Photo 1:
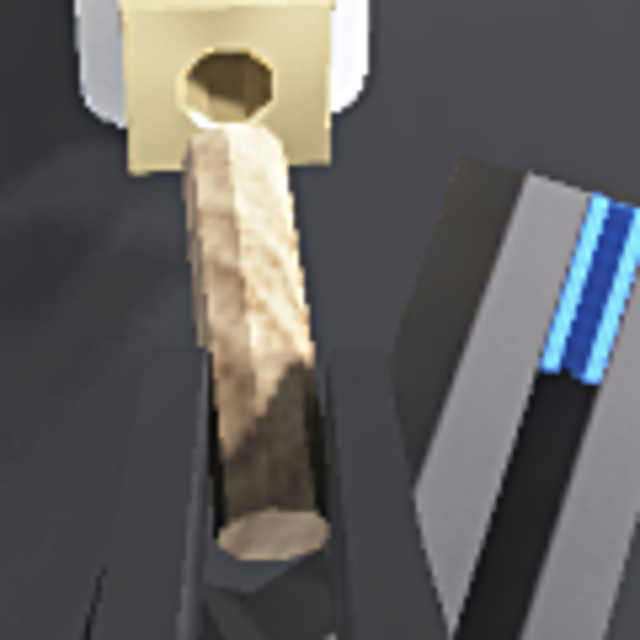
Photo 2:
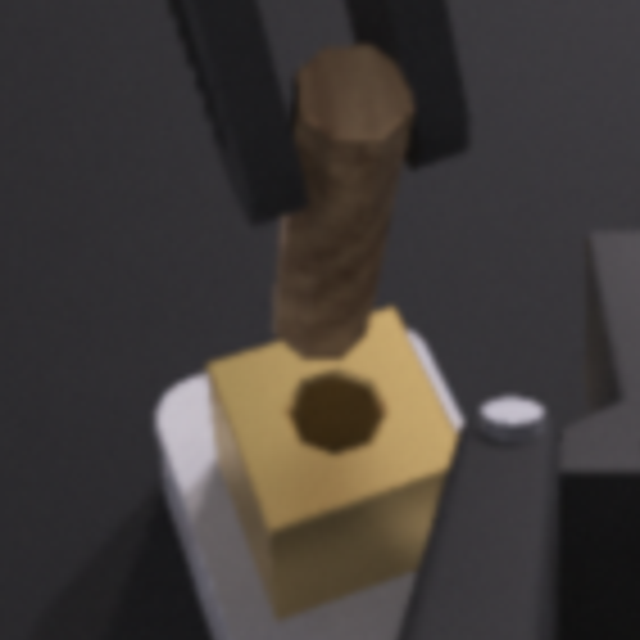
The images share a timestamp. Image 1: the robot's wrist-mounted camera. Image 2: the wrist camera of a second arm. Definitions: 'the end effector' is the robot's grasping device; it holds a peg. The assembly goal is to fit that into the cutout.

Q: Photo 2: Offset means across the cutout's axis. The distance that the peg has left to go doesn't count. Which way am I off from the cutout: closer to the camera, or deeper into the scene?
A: Deeper into the scene.

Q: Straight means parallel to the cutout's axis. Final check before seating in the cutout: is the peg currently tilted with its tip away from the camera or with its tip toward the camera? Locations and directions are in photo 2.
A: It is tilted with its tip 10° away from the camera.

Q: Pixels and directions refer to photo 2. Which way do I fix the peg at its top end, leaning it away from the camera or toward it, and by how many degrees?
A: Away from the camera, 10°

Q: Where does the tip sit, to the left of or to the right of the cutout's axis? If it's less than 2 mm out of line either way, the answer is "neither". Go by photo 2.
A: neither

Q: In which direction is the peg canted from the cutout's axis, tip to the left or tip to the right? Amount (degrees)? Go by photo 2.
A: left, 4°

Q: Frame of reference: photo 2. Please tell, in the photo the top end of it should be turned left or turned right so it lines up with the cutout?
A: left
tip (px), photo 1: [231, 151]
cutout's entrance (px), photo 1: [228, 90]
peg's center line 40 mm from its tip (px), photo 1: [271, 491]
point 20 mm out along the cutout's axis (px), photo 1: [242, 202]
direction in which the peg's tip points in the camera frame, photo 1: [-0.10, -0.75, 0.66]
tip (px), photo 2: [320, 320]
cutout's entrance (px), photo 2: [335, 411]
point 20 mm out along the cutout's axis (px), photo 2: [334, 306]
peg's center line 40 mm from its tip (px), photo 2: [349, 118]
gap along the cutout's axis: 14.7 mm
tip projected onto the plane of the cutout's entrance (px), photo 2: [322, 395]
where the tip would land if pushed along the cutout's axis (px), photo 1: [222, 72]
